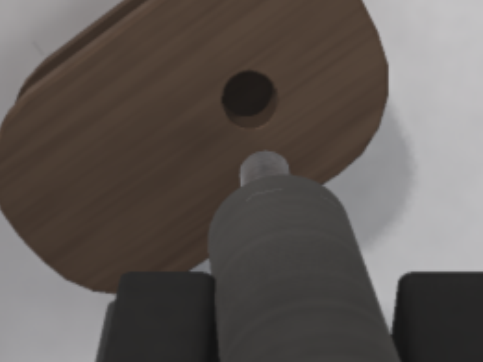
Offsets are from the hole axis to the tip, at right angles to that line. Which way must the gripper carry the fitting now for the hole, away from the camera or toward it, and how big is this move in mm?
Toward the camera, 5.8 mm.

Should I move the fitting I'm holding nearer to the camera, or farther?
I should move it nearer.

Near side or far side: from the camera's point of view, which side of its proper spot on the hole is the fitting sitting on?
Far side

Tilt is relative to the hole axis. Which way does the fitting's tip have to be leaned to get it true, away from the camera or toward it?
Away

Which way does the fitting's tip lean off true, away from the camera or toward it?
Toward
